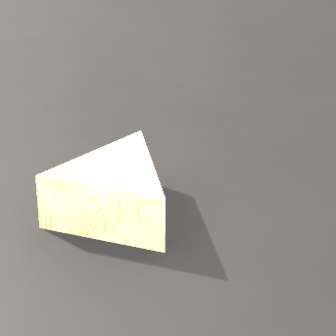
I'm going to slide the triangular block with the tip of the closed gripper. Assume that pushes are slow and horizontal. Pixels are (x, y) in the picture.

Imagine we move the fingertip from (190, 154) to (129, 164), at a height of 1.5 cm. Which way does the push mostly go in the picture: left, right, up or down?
left

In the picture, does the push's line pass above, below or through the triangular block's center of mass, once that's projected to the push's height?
Above it

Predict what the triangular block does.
It slides, and turns counterclockwise by about 25° (seen from above).
